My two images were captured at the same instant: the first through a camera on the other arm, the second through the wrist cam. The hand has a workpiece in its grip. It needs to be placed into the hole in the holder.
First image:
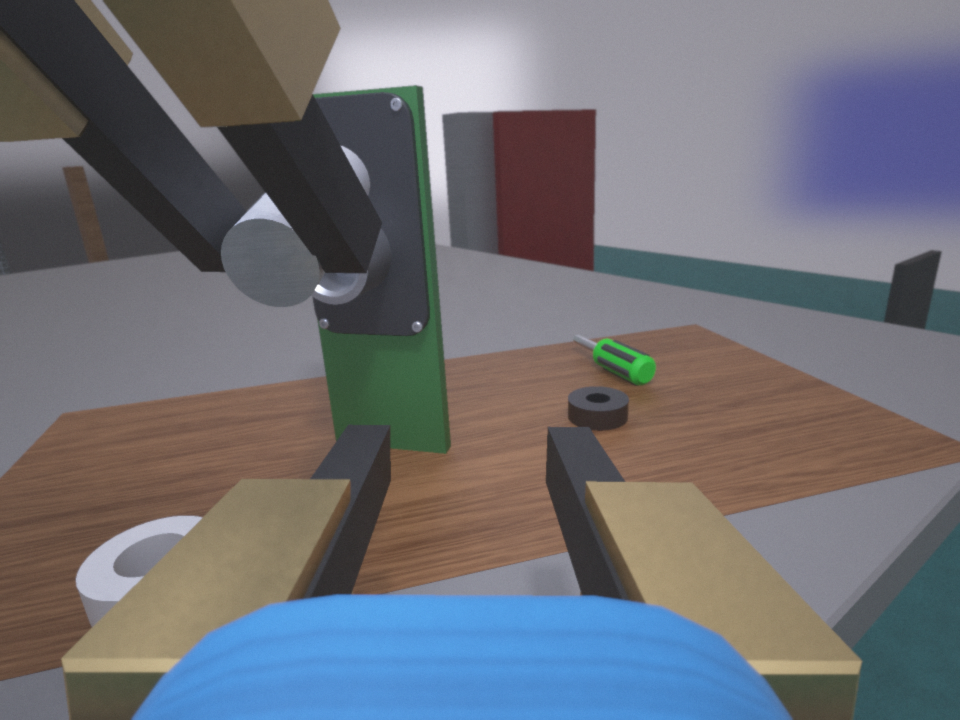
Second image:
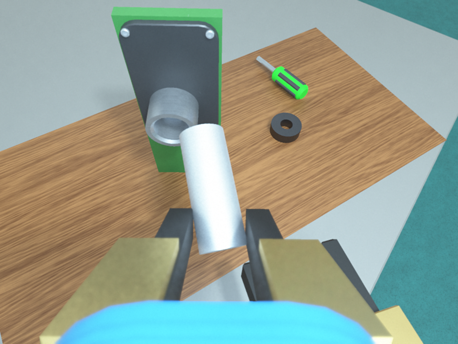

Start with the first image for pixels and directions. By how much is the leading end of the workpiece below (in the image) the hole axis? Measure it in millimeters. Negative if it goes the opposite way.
-30.4
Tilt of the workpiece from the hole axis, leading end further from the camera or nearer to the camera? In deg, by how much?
further, 8°
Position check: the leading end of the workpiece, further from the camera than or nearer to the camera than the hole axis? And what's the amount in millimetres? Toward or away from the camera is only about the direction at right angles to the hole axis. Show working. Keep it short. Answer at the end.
The first image: leading end at (333, 180), hole at (328, 263)
The second image: leading end at (201, 133), hole at (171, 131)
Let g be the gap along the axis, d the offset away from the first image's camera, and s the offset downward in the first image
s ≈ -30.4 mm
In the first image it looks -13.7 mm out along the axis: 0.53 g + 0.84 d + 0.09 s = -13.7
In the second image it looks -0.9 mm out along the axis: 0.79 g + 0.24 d + 0.56 s = -0.9
Solving: g = 30.2 mm, d = -32.1 mm
Answer: nearer, 32.1 mm
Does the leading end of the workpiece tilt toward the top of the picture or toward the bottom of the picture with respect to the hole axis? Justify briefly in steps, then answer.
Leading end at (333, 180)
50 mm back along its center line: (291, 236)
If it were straight, that would be at (248, 192)
The difference has a component of 54.0 px toward the bottom of the picture
At about 3.57 px/mm, that's 54.0 / 3.57 = 15.1 mm
Its back end leans asin(15.1 / 50) = 18° that way, so its leading end points toward the top of the picture
Answer: up
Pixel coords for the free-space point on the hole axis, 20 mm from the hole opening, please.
(304, 272)
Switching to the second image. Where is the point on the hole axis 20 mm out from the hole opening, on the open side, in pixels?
(169, 153)
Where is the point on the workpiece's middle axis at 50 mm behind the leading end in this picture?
(217, 215)
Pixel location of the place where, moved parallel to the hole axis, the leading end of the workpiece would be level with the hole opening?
(203, 96)
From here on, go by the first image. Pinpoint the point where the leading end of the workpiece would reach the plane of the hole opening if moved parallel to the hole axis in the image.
(370, 175)
